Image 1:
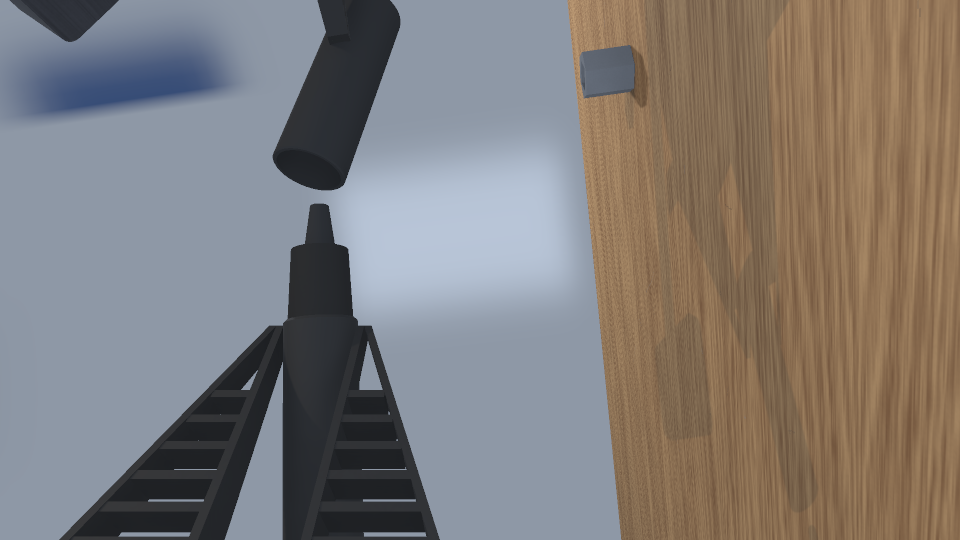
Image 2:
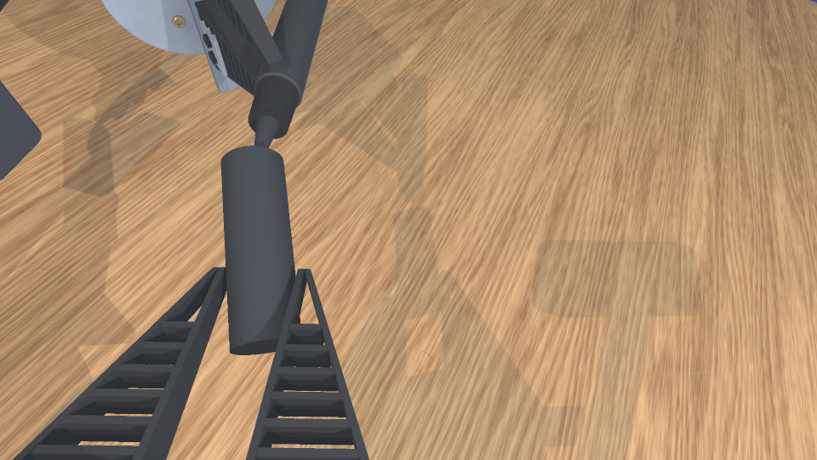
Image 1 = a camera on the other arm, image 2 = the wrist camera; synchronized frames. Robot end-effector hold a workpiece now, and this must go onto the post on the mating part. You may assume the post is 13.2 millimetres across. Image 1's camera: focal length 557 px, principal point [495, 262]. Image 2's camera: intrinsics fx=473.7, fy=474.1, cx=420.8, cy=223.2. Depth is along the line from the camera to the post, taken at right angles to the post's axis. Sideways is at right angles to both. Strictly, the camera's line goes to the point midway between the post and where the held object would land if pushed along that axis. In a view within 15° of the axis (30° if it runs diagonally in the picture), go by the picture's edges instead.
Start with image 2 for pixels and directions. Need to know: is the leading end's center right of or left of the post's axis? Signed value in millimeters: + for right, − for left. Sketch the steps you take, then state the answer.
Leading end at [252, 161], post at [261, 146]
Gap along the axis ≈ 8.6 mm
Pushed straight on, it lands at [259, 140]
Its miss has a component of 3.1 px left
Scale that way ≈ 3.73 px/mm
Offset = 3.1 / 3.73 = 0.8 mm
Answer: -0.8

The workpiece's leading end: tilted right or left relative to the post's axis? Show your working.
Leading end at [252, 161]
50 mm back along its center line: [266, 345]
If it were straight, that would be at [197, 330]
The difference has a component of 72.7 px right
At about 4.76 px/mm, that's 72.7 / 4.76 = 15.3 mm
Its back end leans asin(15.3 / 50) = 18° that way, so its leading end points left
Answer: left

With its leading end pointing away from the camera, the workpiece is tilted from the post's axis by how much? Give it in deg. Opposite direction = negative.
-9

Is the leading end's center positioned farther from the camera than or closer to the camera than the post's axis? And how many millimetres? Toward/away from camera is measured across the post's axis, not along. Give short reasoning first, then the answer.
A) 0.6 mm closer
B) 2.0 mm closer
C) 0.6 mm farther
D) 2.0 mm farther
Image 2: leading end at [252, 161], post at [261, 146]
Image 1: leading end at [309, 170], post at [319, 206]
Let g be the gap along the axis, d the offset away from image 2's camera, and s the offset to the right in image 2
s ≈ -0.8 mm
In image 2 it looks 4.7 mm out along the axis: 0.71 g + 0.7 d = 4.7
In image 1 it looks -2.1 mm across the axis (right is positive): 0.78 d + 0.63 s = -2.1
Solving: g = 8.6 mm, d = -2.0 mm
Answer: B
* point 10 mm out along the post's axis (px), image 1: [318, 163]
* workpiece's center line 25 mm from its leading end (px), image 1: [341, 86]
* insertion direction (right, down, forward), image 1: [0.08, 0.97, -0.22]
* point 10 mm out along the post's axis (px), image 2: [253, 171]
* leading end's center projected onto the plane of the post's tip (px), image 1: [309, 207]
